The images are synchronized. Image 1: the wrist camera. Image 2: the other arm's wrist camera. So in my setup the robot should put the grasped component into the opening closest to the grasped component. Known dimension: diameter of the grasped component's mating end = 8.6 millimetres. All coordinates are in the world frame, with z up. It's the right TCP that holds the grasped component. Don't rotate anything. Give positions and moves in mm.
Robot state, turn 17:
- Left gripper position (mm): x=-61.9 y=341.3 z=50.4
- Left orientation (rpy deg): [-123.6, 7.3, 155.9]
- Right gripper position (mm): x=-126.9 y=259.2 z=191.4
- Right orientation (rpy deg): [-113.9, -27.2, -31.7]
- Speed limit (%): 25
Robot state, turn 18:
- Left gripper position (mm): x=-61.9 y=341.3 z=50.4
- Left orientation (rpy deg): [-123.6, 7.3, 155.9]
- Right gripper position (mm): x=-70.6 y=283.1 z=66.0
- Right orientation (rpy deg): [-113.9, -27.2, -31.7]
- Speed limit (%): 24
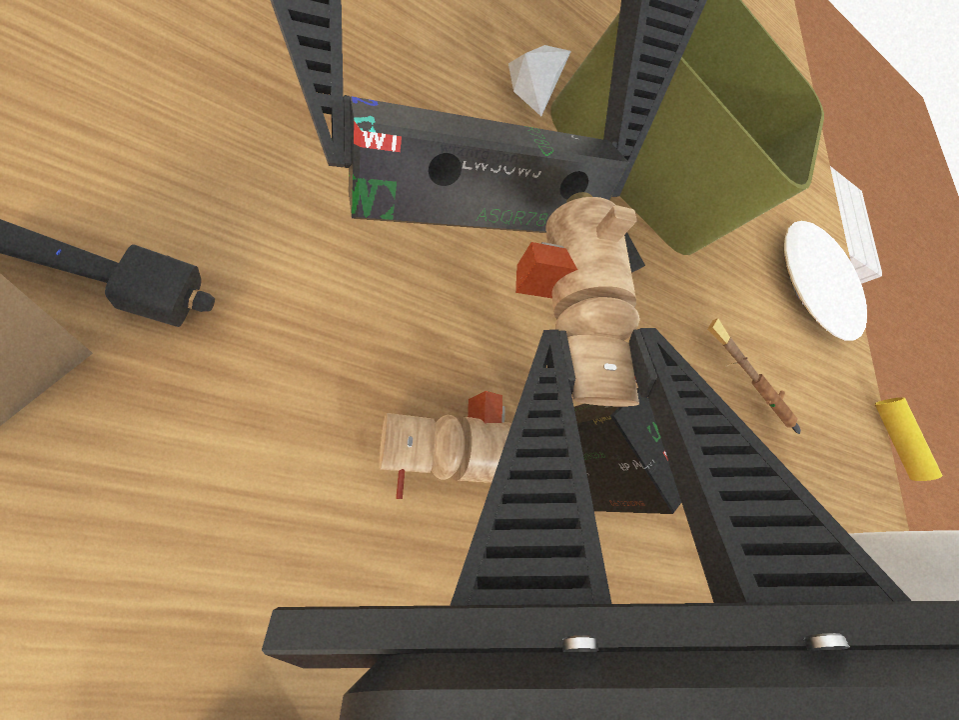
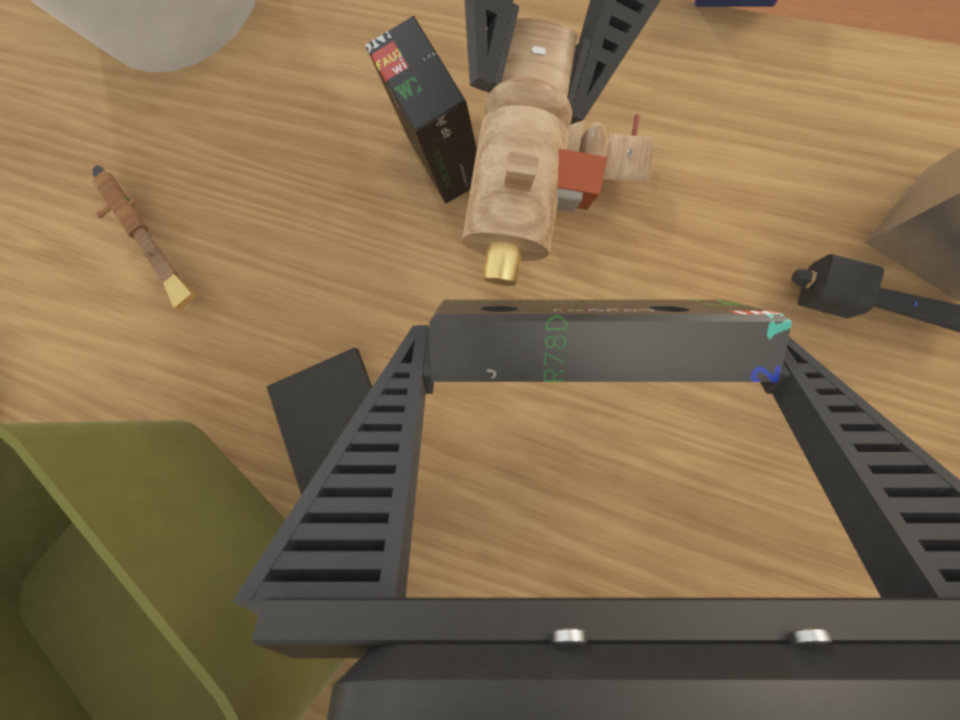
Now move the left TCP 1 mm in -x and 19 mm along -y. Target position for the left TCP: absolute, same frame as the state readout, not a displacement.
x=-62.9 y=322.3 z=50.4
